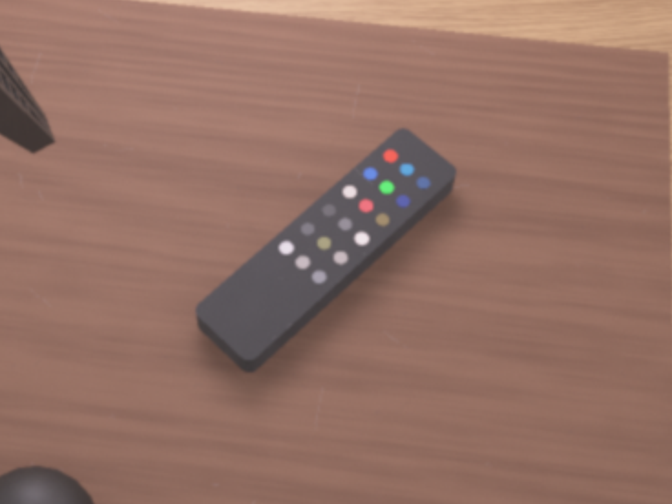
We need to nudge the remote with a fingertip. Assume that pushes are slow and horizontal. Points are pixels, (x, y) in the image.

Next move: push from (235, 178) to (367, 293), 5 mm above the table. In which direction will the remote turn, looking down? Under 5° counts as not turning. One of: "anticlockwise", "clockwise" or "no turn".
anticlockwise
